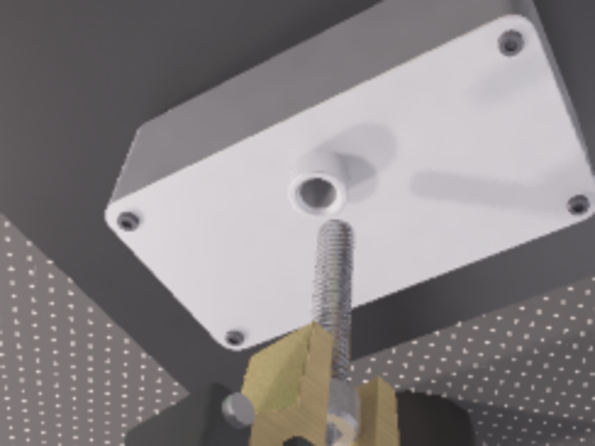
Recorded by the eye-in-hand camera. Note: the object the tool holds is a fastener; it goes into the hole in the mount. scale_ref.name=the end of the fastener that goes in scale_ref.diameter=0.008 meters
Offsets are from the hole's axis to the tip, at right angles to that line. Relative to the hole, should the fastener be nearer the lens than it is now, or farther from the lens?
Farther
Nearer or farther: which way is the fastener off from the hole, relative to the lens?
Nearer
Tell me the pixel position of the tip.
x=336, y=233
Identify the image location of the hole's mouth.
x=318, y=196
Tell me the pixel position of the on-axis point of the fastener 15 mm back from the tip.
x=333, y=279
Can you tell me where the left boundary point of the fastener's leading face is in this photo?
x=318, y=231
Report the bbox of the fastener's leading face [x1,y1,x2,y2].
[318, 218, 354, 247]
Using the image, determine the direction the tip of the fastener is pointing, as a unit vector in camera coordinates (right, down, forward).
[0.00, -0.73, 0.69]
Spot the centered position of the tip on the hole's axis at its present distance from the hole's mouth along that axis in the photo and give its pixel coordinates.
x=314, y=235
